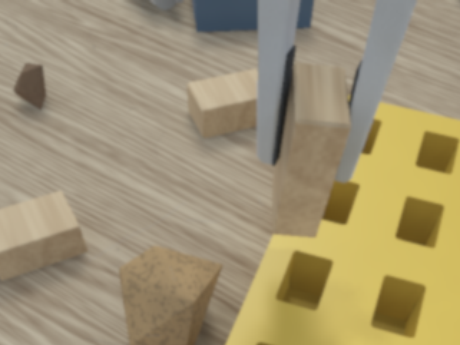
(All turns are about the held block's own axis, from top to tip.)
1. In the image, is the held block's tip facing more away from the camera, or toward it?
away

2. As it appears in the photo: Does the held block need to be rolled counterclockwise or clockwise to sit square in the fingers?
clockwise

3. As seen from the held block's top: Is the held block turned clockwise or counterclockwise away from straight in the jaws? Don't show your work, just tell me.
counterclockwise
